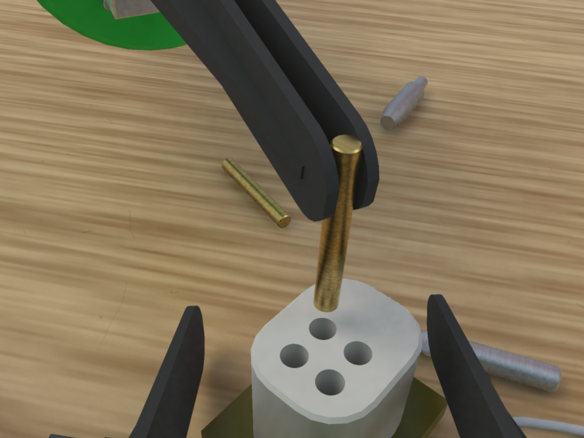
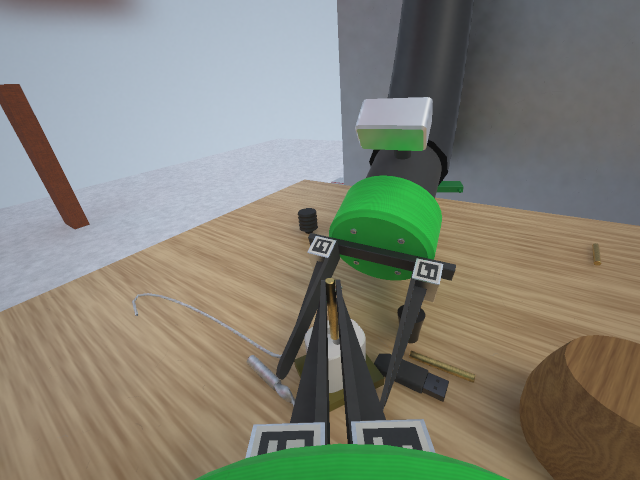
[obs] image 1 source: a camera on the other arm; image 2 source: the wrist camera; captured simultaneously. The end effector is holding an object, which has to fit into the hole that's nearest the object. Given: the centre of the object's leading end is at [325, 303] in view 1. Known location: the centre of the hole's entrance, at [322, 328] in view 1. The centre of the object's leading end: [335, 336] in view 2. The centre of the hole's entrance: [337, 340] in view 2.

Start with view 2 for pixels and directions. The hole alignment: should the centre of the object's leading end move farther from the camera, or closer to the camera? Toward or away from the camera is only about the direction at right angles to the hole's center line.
Farther

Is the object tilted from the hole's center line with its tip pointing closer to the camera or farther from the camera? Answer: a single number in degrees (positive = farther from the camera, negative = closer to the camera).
-0.7

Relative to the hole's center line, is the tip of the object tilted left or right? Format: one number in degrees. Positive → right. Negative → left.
0.9
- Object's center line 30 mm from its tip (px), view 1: [341, 185]
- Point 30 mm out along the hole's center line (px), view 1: [333, 217]
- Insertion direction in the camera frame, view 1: [-0.03, 0.75, 0.66]
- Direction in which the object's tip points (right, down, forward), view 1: [-0.05, 0.75, 0.66]
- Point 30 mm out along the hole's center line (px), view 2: [334, 300]
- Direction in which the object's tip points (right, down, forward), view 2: [0.09, 0.88, 0.46]
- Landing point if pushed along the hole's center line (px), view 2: [335, 343]
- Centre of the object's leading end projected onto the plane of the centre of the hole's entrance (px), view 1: [324, 320]

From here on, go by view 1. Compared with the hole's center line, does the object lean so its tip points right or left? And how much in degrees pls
Left, 1.1°

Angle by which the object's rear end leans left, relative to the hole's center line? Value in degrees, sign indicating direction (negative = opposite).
-1.1
